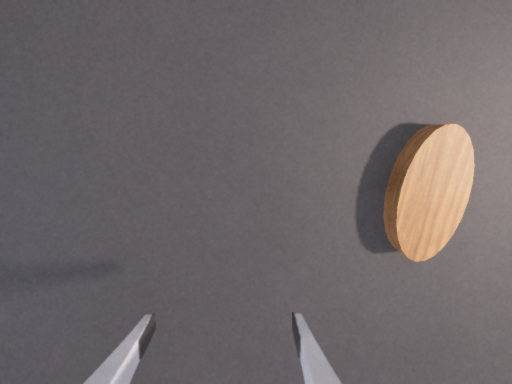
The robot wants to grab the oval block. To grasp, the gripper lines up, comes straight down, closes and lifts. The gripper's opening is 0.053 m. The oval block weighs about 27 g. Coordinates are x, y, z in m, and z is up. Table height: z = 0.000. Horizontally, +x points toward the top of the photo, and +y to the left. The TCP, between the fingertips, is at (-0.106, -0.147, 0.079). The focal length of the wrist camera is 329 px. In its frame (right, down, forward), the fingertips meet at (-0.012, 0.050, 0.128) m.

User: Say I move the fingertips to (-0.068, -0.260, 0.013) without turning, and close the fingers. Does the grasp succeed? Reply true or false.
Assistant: true

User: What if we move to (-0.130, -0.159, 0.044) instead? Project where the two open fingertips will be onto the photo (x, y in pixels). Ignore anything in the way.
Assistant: (202, 325) and (306, 324)

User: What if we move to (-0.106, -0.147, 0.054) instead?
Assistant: (171, 290) and (285, 289)

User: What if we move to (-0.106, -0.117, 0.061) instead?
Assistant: (100, 298) and (220, 297)

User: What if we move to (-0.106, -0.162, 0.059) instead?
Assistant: (201, 295) and (319, 294)

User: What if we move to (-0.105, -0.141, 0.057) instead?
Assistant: (155, 291) and (271, 291)

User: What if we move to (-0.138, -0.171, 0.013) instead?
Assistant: (229, 307) and (316, 307)

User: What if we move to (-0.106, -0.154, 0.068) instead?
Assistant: (180, 305) and (305, 304)
